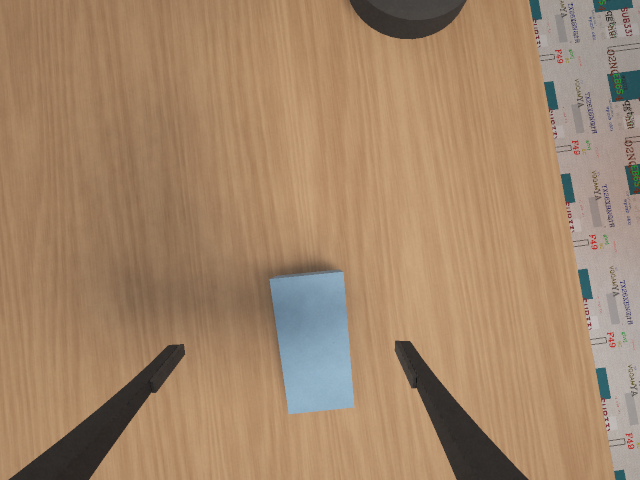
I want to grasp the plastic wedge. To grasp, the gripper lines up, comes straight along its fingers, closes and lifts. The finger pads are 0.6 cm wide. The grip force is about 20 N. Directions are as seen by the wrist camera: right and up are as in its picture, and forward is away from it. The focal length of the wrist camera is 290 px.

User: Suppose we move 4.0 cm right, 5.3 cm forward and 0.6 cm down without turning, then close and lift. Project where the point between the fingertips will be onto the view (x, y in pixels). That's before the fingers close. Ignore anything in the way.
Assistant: [359, 326]

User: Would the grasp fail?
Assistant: Yes.

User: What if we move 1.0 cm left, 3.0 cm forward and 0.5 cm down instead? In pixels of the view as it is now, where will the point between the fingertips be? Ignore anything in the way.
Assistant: [278, 335]

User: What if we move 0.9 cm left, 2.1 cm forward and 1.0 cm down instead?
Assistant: [278, 351]

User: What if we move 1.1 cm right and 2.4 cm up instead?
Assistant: [312, 296]
